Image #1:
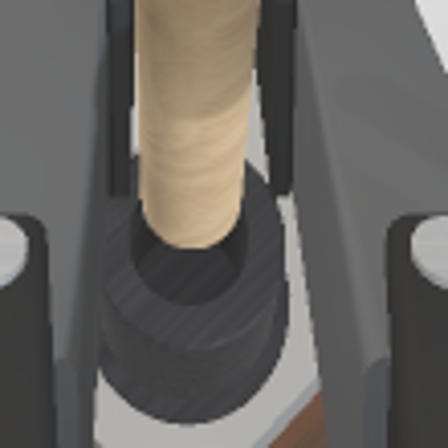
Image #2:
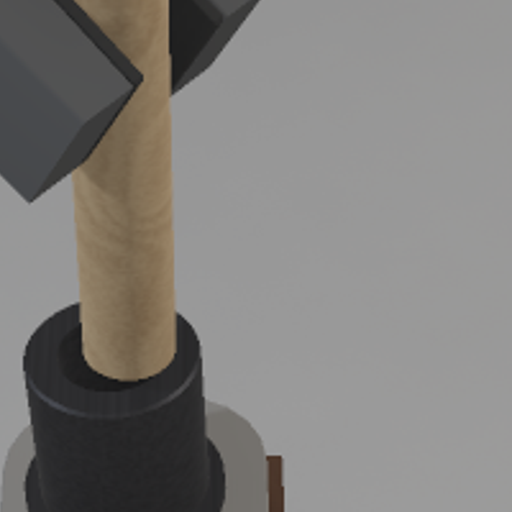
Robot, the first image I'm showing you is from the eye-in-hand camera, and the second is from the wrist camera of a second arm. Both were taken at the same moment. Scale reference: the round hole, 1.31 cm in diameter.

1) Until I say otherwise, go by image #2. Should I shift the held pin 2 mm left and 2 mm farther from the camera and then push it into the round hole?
No. Swing the held pin's top 2.1 degrees left, pivoting on its tip. Then make that move, and slide it straight in.
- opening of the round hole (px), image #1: [188, 237]
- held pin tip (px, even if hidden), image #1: [191, 197]
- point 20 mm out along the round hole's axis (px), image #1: [191, 170]
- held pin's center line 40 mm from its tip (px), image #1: [195, 16]
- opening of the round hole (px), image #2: [111, 353]
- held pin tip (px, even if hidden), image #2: [129, 351]
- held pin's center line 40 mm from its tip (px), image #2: [118, 80]
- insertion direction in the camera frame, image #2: [0.02, 0.71, 0.71]
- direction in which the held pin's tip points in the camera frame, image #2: [-0.02, 0.69, 0.73]
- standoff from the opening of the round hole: 2 mm
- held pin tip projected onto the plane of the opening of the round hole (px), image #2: [131, 365]
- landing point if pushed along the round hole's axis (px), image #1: [190, 205]
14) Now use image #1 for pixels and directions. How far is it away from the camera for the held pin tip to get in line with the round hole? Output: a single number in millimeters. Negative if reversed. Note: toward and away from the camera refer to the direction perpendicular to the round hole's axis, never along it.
-3
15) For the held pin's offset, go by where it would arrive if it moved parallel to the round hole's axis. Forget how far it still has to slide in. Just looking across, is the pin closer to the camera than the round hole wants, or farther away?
farther away
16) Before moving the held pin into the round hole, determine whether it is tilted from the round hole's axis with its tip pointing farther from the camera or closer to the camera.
closer
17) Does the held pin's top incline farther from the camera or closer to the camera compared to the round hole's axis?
farther
